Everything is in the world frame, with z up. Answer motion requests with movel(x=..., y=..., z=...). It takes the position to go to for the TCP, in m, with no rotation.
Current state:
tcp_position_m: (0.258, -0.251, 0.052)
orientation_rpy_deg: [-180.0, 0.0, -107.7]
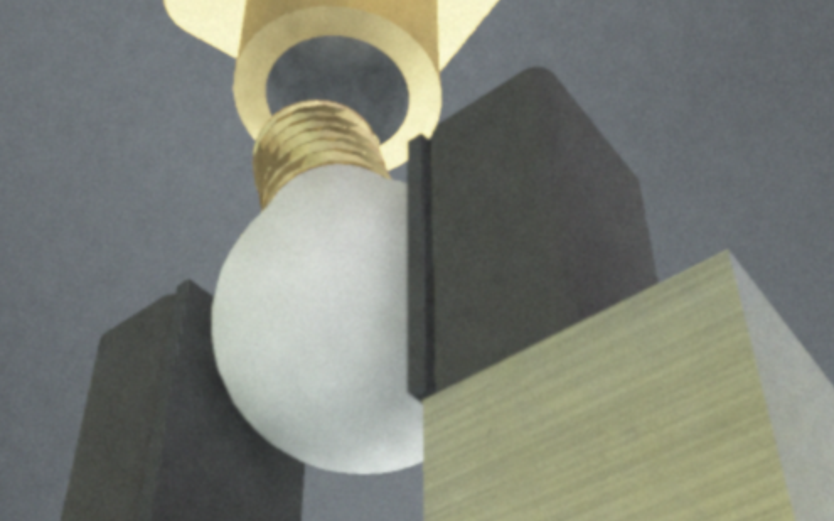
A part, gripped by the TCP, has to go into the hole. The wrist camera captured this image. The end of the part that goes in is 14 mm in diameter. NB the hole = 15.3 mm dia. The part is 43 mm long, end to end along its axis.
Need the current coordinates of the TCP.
(0.258, -0.251, 0.052)
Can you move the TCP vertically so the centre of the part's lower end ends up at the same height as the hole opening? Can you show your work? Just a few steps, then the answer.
Now at (0.258, -0.251, 0.052)
Move by (0.000, 0.000, -0.004)
x: 0.258 + 0.000 = 0.258
y: -0.251 + 0.000 = -0.251
z: 0.052 - 0.004 = 0.048
=> movel(x=0.258, y=-0.251, z=0.048)
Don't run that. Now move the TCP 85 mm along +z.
movel(x=0.258, y=-0.251, z=0.137)
